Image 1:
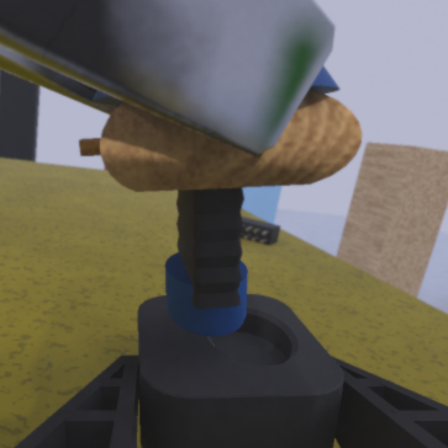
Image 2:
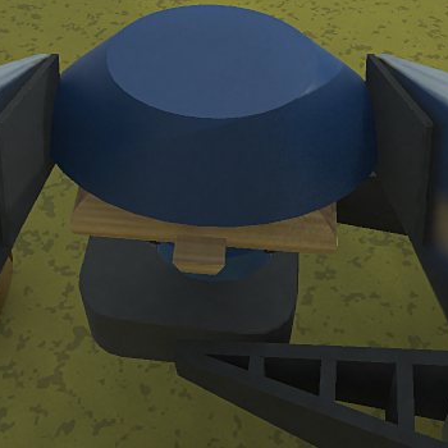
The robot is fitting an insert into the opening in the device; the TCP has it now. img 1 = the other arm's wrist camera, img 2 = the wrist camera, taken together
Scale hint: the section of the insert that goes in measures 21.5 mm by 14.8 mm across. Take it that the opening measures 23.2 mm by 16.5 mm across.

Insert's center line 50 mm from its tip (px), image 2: [211, 59]
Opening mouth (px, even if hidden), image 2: [195, 218]
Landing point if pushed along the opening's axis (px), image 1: [203, 344]
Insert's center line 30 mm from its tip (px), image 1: [205, 150]

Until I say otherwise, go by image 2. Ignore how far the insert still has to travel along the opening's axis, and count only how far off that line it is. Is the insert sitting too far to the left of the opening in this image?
No
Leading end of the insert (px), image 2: [213, 245]
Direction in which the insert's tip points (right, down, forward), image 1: [0.03, 0.96, 0.29]
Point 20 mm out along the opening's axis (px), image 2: [193, 157]
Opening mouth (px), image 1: [249, 332]

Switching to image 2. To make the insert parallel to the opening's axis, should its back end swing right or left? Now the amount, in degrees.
0 degrees

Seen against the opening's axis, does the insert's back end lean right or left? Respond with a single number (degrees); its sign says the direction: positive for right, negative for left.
0

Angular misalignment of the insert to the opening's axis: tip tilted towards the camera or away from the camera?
Away

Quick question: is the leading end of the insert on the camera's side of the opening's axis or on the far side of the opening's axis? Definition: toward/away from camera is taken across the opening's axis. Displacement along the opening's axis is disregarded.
Camera's side
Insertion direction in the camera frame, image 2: [0.00, 0.71, 0.71]
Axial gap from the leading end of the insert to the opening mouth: 7.4 mm
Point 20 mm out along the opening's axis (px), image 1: [256, 240]
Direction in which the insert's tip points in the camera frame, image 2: [0.01, 0.68, 0.73]
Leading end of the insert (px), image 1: [204, 310]
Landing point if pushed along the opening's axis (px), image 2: [213, 266]

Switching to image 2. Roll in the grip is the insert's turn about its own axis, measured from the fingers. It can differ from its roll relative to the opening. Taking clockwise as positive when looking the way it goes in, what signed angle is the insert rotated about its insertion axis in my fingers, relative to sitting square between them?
5°

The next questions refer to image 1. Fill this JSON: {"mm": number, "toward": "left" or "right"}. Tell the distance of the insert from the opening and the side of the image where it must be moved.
{"mm": 8.9, "toward": "right"}

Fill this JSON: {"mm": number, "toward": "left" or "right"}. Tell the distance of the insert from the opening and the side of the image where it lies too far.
{"mm": 8.9, "toward": "left"}

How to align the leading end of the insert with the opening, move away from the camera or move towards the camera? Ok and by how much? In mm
Away, 7.2 mm

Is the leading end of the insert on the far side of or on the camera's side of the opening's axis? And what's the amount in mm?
Camera's side, 7.2 mm
